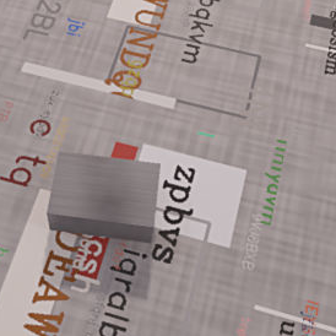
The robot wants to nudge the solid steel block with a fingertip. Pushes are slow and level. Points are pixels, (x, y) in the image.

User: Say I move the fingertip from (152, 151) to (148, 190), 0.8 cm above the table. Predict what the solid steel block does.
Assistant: It slides, and turns clockwise by about 20° (seen from above).

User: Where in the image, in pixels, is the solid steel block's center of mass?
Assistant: (104, 197)
